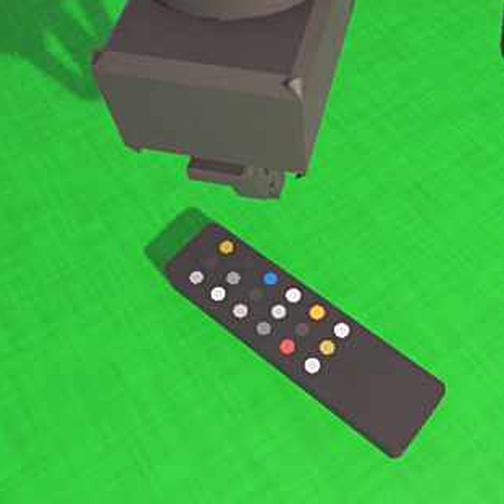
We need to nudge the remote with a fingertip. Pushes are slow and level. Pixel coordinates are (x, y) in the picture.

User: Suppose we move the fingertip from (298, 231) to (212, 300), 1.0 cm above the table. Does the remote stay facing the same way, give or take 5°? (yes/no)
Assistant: no
